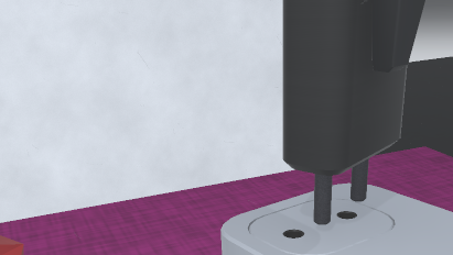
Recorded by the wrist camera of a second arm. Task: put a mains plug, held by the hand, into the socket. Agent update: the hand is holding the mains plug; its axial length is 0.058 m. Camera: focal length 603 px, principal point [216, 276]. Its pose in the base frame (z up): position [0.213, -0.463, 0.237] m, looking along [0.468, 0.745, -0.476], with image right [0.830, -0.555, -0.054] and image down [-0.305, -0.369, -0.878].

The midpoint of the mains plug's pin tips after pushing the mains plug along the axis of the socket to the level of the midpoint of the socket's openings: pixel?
[340, 219]
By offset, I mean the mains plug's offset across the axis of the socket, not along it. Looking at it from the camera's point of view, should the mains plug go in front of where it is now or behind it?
front
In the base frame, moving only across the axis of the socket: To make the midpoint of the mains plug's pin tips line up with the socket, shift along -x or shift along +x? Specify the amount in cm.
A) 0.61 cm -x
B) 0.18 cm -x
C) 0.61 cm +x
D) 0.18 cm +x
A
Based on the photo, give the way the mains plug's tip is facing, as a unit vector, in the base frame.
[0.00, 0.00, -1.00]
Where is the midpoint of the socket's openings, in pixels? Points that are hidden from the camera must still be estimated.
[320, 224]
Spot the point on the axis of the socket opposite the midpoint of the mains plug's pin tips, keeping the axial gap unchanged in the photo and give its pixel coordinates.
[321, 215]
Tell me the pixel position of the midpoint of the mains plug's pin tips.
[340, 210]
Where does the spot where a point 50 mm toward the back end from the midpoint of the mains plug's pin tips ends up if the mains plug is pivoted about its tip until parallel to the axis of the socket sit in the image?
[350, 8]
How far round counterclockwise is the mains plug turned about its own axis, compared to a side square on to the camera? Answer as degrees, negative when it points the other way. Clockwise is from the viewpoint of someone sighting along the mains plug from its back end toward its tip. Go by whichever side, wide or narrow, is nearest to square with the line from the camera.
-29
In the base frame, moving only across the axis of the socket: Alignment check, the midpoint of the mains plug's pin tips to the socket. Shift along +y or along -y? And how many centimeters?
+y, 0.10 cm
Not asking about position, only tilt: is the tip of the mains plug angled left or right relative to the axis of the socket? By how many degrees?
0°
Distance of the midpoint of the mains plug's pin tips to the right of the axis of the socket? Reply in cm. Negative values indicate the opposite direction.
0.51
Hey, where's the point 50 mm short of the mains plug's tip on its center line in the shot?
[350, 8]
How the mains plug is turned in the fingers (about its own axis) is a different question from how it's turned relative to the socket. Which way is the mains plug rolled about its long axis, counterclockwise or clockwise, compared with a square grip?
Counterclockwise
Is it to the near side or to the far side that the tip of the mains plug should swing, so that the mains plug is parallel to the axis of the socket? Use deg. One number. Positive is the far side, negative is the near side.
0
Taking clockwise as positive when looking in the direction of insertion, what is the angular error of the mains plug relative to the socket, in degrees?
-16°
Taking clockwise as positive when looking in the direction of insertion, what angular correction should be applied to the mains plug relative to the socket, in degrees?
16°
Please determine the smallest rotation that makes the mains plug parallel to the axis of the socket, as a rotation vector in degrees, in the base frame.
[0, 0, 0]
